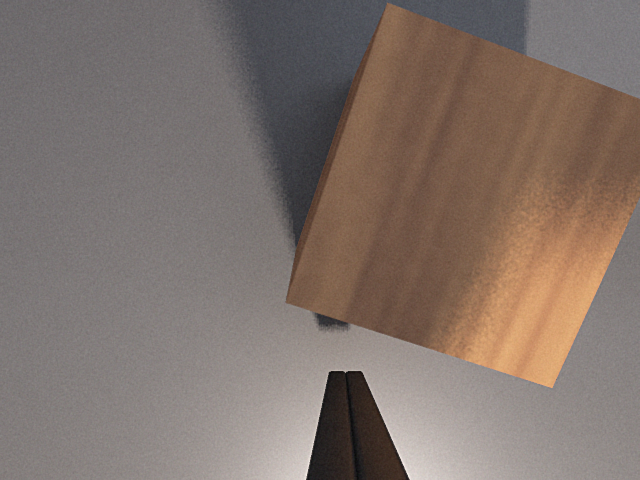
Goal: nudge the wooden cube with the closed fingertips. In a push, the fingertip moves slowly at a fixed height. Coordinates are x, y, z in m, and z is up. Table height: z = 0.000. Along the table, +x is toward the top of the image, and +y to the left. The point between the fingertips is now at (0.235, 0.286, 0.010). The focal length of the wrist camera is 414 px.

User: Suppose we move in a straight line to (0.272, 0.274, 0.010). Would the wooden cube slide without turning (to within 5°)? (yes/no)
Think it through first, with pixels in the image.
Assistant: The push goes from (344, 383) to (390, 261).
In the image, it goes mostly up.
The center of mass is at (432, 200). Projected to the push's height, it's at (415, 196).
The push's line passes through the center of mass.
Pushing up, through the center of mass, slides it with almost no turn.
Answer: yes
